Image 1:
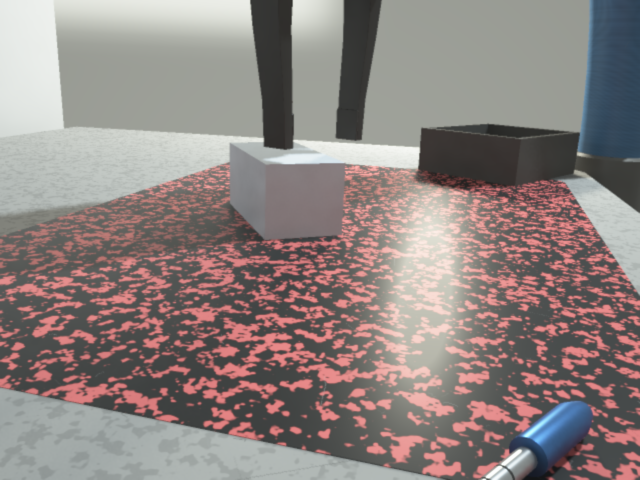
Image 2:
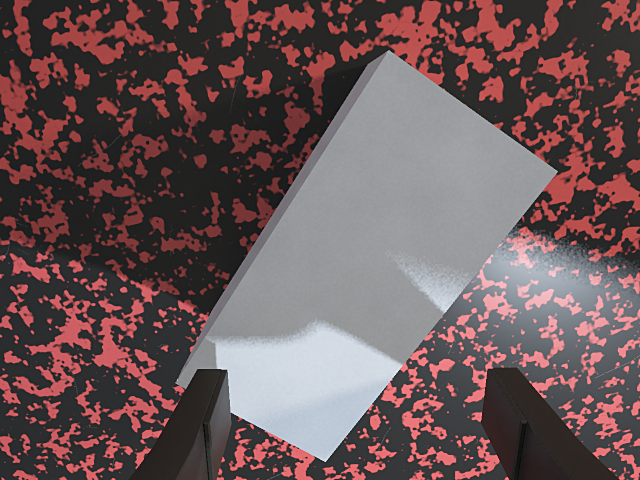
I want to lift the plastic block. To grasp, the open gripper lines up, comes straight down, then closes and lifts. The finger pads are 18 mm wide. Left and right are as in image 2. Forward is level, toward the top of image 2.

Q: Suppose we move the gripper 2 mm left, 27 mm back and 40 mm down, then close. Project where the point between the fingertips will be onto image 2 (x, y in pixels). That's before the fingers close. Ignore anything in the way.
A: (340, 390)

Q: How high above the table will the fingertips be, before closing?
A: 16 mm

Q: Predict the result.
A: It slips out as the fingers close.

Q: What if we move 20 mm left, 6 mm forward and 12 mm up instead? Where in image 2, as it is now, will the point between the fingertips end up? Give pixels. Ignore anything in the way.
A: (280, 404)

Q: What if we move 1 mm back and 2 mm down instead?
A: (356, 395)

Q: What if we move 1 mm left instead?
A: (351, 396)
